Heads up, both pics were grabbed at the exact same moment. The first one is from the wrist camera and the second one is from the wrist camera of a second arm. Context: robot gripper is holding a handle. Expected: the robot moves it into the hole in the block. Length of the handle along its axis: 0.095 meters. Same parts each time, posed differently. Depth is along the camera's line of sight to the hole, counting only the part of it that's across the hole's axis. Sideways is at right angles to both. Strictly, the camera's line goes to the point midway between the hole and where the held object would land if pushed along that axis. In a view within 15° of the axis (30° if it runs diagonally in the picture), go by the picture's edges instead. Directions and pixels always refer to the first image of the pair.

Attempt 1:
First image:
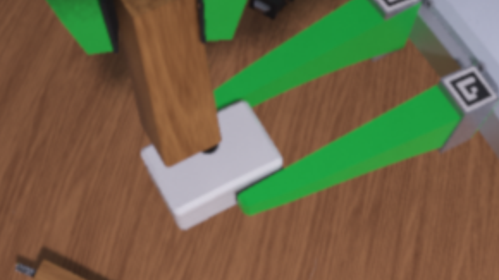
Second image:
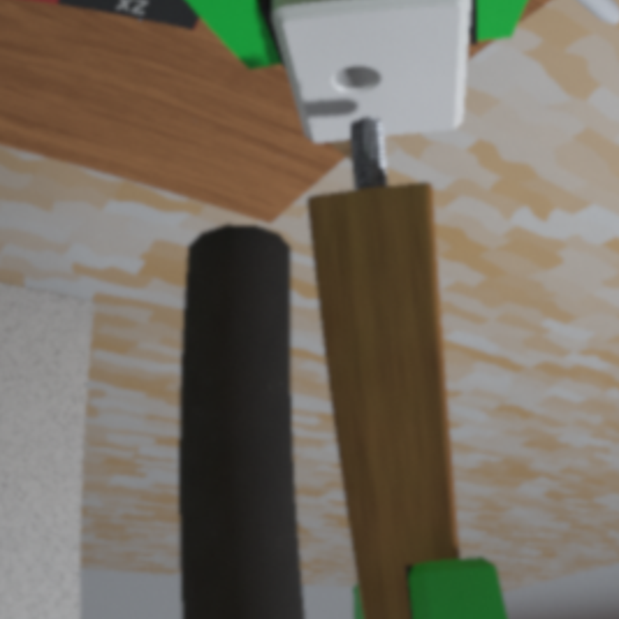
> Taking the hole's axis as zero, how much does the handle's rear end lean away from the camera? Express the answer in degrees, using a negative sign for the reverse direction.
-1

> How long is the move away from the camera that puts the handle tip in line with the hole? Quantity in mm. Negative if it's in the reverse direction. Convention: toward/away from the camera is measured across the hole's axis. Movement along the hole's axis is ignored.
3.5
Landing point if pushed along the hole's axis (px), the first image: (186, 157)
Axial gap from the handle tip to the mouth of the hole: 3.9 mm

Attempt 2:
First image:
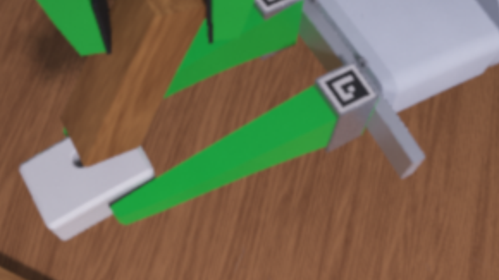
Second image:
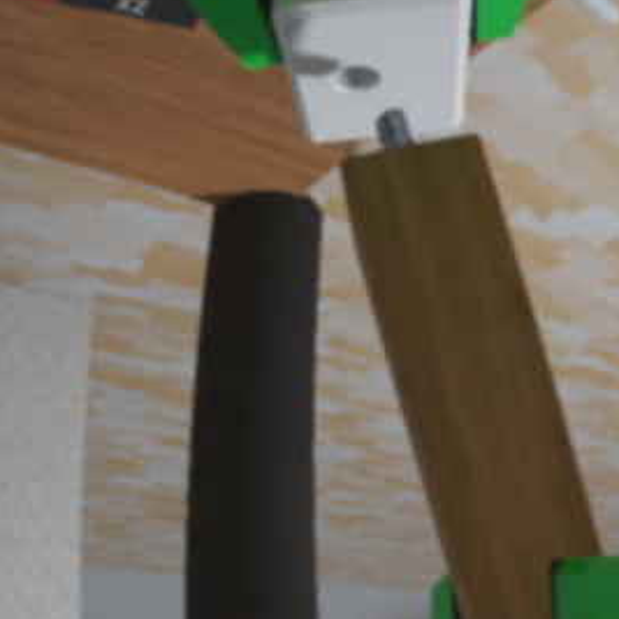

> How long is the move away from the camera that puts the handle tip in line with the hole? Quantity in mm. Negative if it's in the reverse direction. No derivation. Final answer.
5.9
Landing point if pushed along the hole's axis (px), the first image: (96, 165)
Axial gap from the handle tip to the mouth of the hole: 11.4 mm

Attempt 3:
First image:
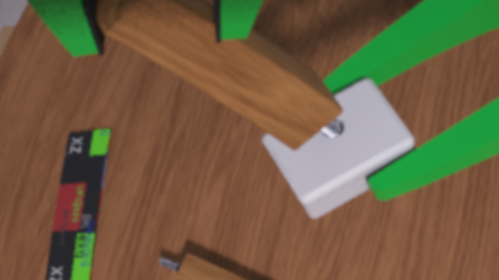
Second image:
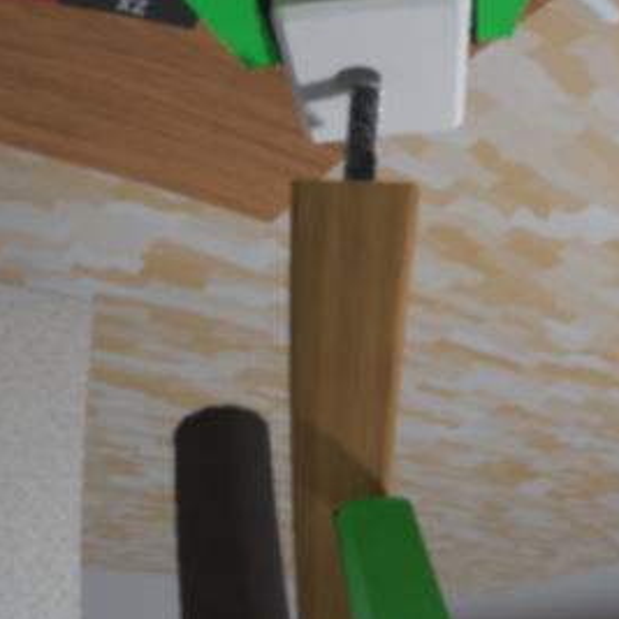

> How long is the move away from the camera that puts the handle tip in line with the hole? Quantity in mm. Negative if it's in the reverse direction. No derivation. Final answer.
1.9
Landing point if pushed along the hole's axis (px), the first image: (333, 131)
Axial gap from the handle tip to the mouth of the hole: 1.1 mm

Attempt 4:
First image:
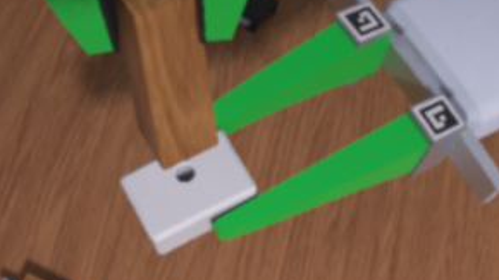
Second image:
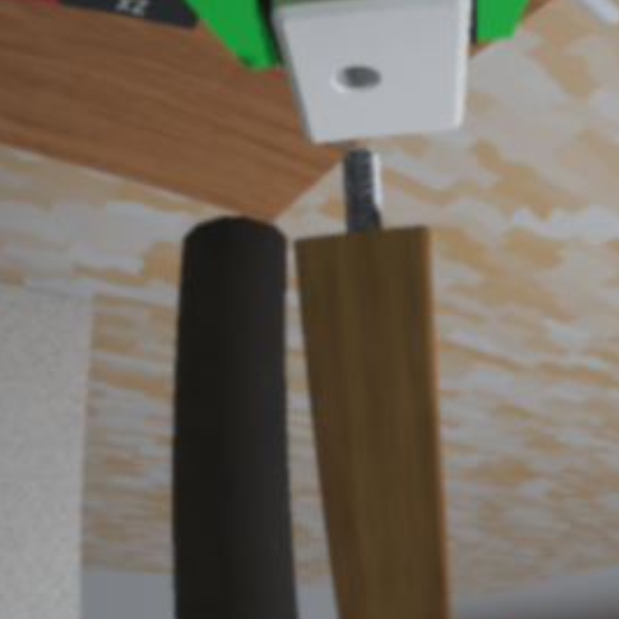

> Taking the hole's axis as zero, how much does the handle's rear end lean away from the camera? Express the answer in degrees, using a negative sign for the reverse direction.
0

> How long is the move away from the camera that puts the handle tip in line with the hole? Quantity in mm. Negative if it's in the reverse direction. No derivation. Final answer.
0.0
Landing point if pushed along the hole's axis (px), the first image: (184, 172)
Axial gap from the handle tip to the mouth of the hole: 15.2 mm

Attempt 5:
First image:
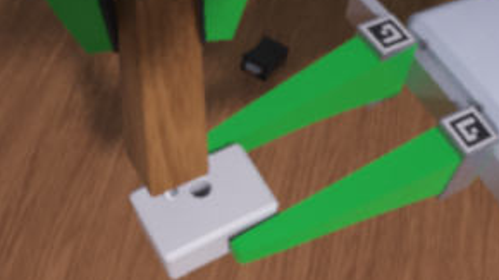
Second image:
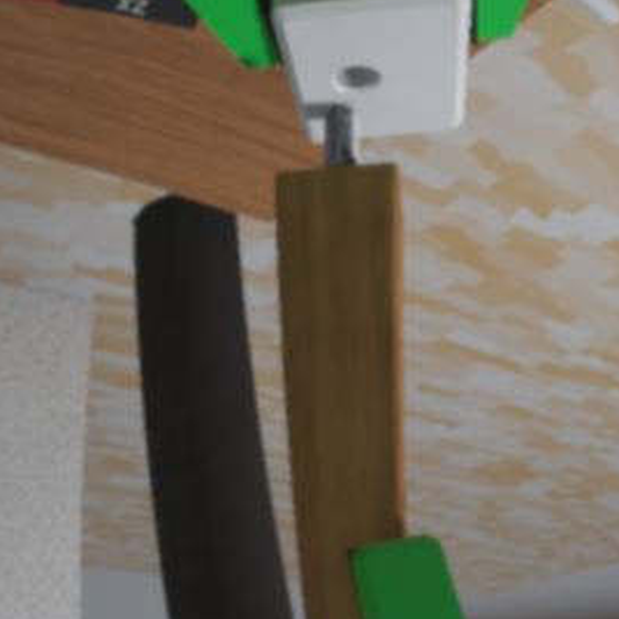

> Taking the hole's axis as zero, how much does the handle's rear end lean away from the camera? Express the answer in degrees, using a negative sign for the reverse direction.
3
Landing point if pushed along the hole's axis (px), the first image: (170, 192)
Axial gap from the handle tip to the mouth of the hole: 0.4 mm
